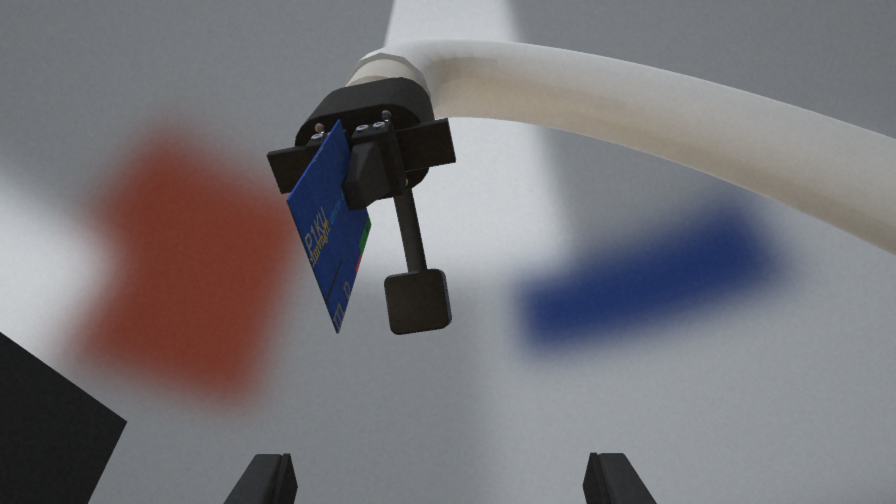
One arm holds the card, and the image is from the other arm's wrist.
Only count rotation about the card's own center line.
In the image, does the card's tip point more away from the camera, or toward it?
Toward
